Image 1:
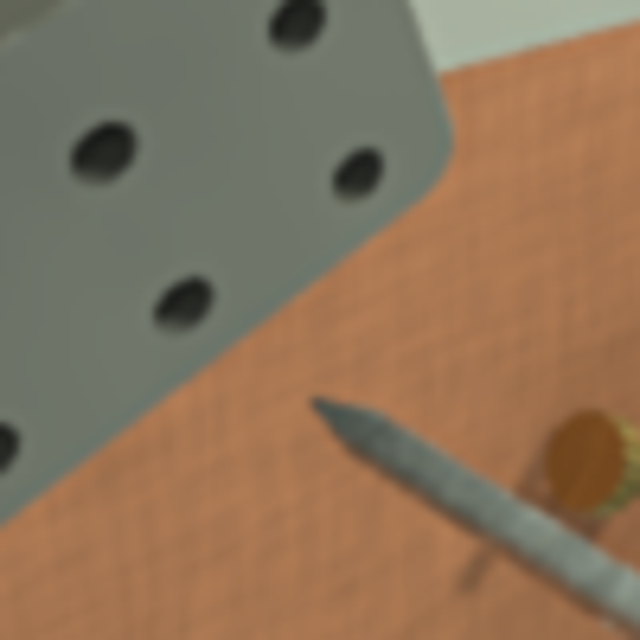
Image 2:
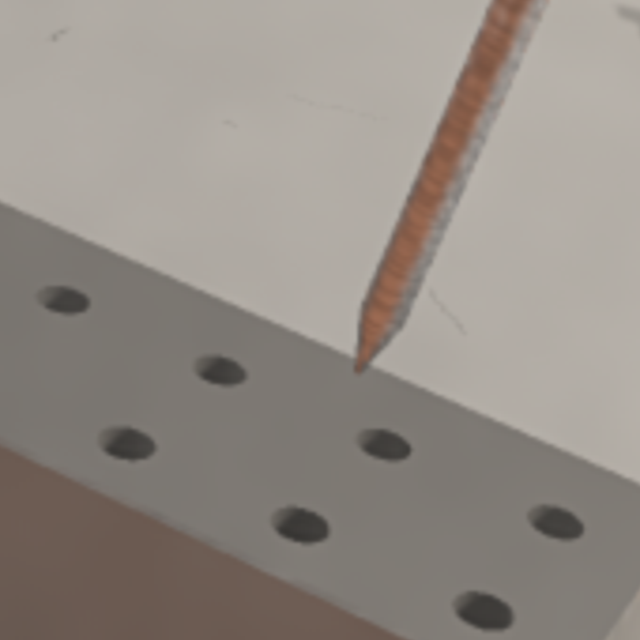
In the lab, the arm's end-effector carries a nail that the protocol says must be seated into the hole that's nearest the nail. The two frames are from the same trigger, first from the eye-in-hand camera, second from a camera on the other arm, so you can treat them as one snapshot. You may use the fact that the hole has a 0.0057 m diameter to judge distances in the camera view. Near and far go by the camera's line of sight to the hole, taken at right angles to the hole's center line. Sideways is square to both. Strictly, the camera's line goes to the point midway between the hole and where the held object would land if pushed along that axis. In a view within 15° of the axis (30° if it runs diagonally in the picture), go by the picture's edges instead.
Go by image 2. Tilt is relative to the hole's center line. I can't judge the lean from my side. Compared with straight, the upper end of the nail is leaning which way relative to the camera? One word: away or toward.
toward
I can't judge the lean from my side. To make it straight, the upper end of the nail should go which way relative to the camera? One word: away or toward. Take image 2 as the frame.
away
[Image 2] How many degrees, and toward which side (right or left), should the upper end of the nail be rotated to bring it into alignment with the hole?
7° to the left
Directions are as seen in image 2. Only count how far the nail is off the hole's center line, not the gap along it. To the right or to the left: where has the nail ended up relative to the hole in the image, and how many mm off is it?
To the right, 1.5 mm
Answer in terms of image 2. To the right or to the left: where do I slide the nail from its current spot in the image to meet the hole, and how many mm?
To the left, 1.5 mm
